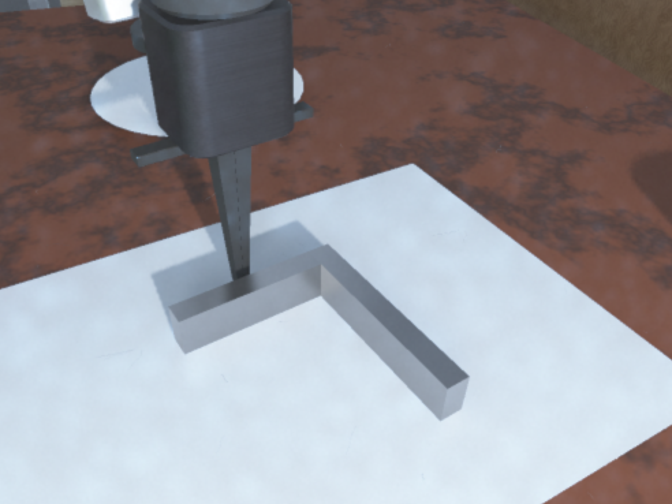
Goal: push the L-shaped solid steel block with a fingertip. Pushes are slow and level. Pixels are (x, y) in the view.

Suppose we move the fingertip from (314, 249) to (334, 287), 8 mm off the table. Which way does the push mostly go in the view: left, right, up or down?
down

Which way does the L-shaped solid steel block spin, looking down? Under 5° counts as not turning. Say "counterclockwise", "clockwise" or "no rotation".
clockwise
